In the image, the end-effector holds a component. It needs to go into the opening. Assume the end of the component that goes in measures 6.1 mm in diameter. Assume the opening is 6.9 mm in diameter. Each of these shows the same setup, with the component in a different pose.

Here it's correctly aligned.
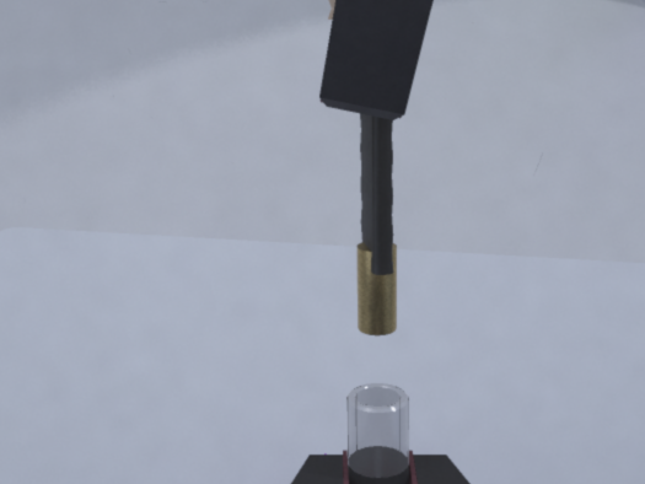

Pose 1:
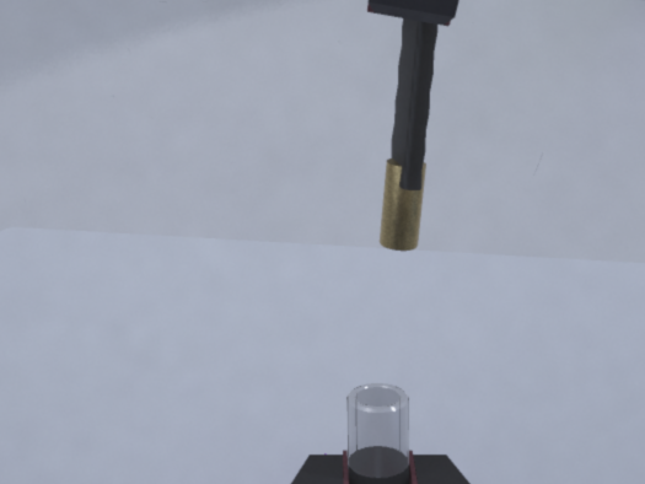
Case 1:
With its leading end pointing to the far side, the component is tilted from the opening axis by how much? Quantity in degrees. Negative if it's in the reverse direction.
+2.5
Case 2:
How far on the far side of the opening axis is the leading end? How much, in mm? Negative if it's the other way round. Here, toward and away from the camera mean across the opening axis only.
+4.3
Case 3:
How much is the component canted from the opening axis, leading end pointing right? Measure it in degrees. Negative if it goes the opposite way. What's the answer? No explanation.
-5.3

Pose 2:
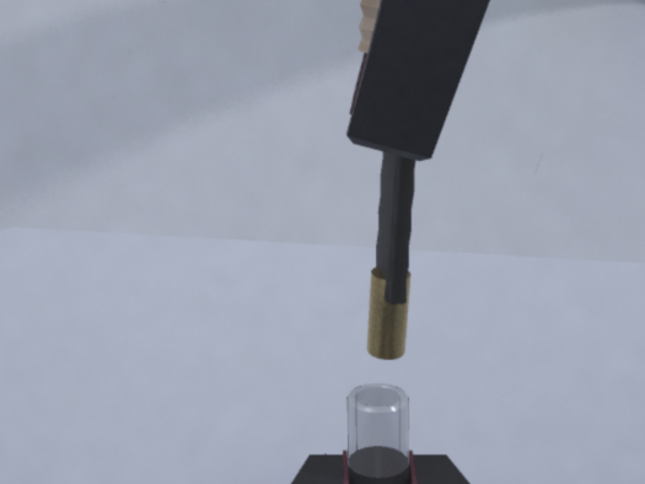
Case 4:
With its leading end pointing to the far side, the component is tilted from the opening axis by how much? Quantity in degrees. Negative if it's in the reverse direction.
+4.3
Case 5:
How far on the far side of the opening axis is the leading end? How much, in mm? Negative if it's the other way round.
+1.5
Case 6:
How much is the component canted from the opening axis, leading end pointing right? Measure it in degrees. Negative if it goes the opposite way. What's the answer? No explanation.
-3.6

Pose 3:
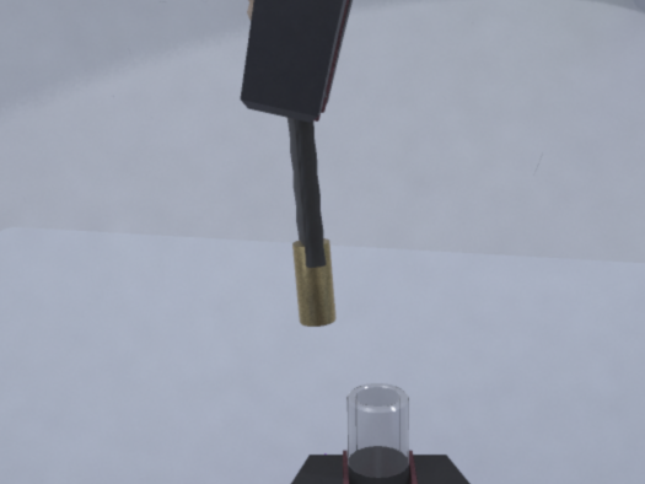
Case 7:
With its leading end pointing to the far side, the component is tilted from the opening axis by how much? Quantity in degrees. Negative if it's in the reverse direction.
-3.4
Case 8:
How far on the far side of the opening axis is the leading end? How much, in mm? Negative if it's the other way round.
+7.7
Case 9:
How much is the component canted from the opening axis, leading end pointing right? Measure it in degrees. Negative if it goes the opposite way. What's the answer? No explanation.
+3.8

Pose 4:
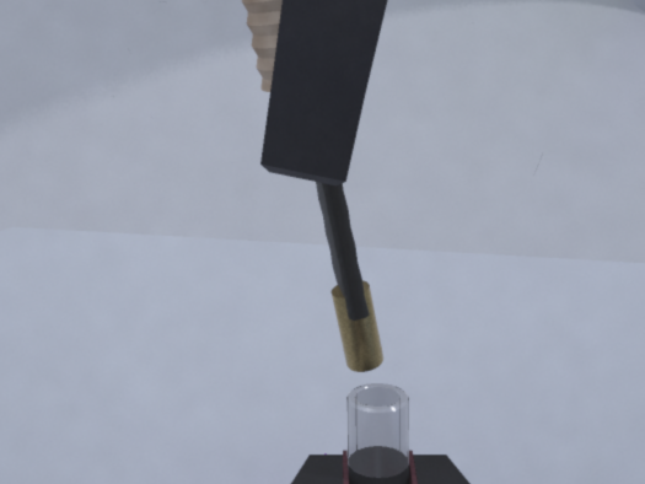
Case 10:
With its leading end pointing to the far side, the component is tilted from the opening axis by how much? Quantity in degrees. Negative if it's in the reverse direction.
+7.1
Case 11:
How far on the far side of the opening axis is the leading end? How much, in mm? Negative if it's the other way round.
+4.1
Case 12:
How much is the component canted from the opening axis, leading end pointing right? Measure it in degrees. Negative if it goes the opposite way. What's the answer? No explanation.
+9.7
